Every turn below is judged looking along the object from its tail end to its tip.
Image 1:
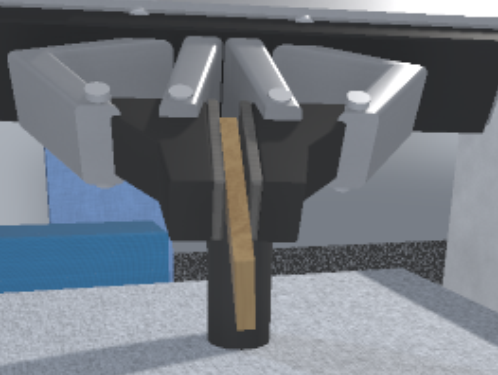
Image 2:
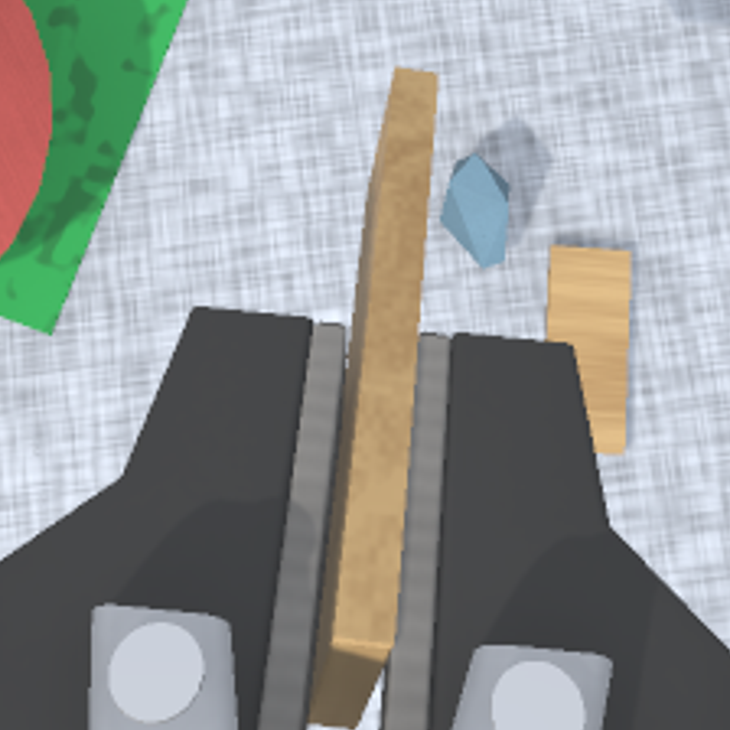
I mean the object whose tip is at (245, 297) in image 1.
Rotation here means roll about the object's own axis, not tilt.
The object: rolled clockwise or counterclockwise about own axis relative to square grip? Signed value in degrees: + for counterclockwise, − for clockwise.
-5

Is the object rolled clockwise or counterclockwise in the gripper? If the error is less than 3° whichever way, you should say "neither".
clockwise
